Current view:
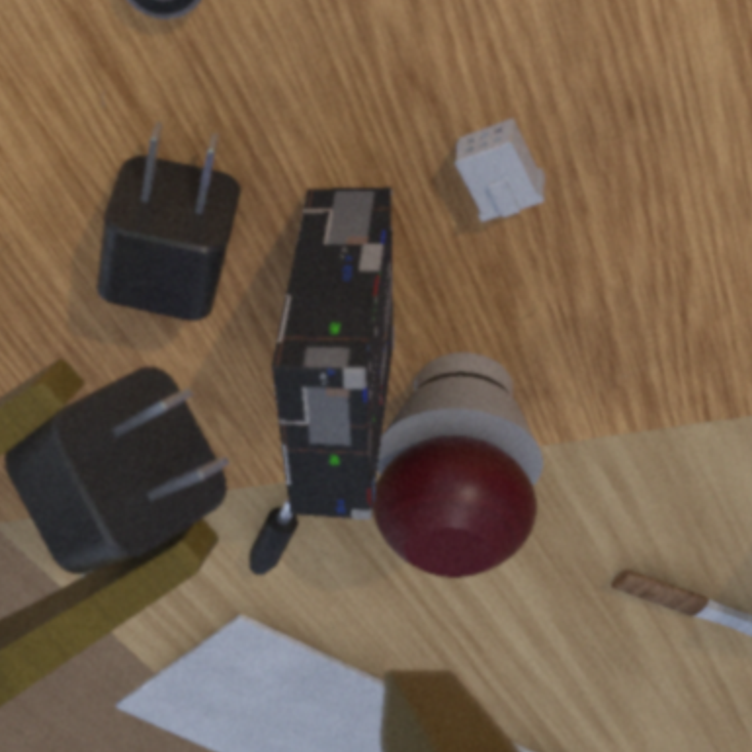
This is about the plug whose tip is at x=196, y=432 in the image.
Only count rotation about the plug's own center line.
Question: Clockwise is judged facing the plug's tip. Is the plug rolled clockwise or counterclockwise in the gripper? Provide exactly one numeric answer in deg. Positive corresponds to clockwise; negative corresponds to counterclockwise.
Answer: +15
